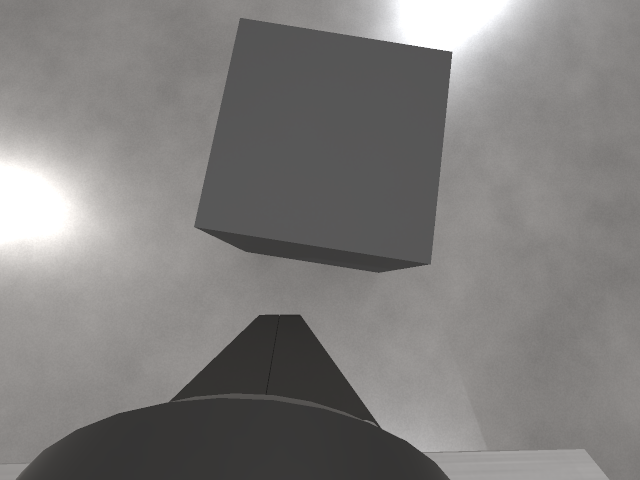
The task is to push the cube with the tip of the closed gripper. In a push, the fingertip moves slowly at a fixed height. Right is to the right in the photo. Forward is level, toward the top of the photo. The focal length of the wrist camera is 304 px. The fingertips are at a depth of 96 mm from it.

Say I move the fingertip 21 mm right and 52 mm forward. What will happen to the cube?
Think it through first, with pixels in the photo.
The push goes from (280, 324) to (345, 168).
In the photo, it goes mostly up.
The center of mass is at (325, 174). Projected to the push's height, it's at (327, 159).
The push's line passes right of the center of mass.
Pushing up, right of the center of mass, turns it counterclockwise.
Answer: It slides, and turns counterclockwise by about 15° (seen from above).

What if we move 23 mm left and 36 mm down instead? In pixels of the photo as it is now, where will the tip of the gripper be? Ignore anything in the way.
(236, 313)

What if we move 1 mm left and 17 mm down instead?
(281, 318)

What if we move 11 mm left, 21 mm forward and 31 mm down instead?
(263, 263)
